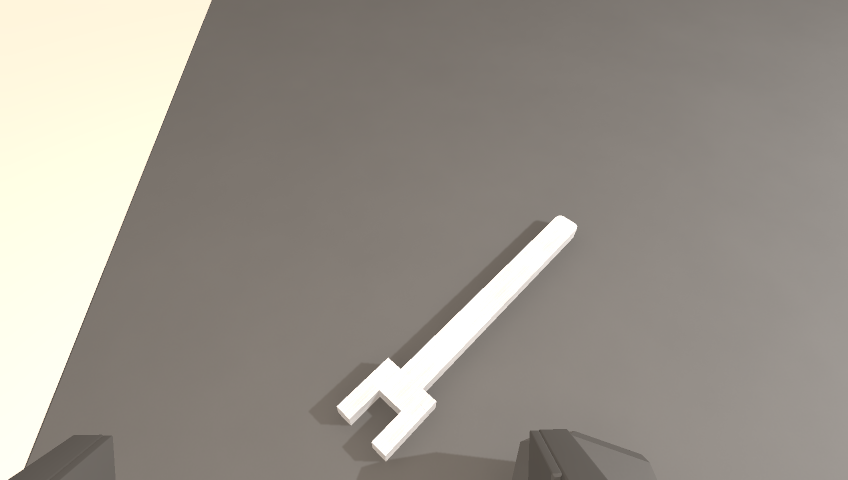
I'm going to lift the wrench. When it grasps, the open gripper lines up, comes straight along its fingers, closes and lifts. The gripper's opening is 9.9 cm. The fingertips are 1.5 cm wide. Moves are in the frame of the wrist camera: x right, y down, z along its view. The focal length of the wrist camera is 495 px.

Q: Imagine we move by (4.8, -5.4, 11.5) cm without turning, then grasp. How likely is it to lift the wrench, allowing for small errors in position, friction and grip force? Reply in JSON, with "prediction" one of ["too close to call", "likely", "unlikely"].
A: {"prediction": "unlikely"}

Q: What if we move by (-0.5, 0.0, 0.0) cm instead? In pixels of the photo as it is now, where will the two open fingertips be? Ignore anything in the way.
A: (93, 464) and (506, 458)
